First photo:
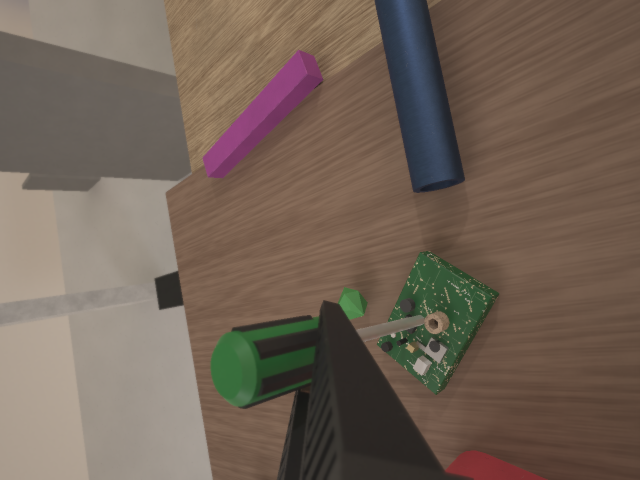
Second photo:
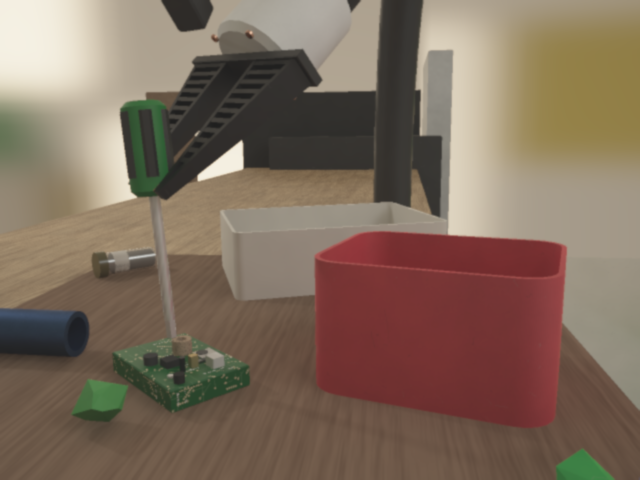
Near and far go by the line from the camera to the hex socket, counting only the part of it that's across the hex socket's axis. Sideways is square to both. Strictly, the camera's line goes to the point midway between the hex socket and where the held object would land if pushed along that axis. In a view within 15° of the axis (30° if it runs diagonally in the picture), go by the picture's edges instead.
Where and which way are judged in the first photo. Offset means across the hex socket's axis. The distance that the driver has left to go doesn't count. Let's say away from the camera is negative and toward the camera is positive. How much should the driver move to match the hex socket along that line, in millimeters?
+4 mm
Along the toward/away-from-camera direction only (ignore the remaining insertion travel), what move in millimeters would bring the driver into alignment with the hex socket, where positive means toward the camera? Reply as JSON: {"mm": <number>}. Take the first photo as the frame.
{"mm": 4}
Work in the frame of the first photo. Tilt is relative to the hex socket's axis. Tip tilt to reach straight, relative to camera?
3° toward the camera.
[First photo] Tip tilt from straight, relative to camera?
3° away from the camera.
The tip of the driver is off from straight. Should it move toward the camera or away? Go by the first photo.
toward
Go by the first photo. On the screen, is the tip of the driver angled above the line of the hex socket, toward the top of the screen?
No
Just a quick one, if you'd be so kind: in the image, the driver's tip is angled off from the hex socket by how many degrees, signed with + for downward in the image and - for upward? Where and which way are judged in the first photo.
+4°
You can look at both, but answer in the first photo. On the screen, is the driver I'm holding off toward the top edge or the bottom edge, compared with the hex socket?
top
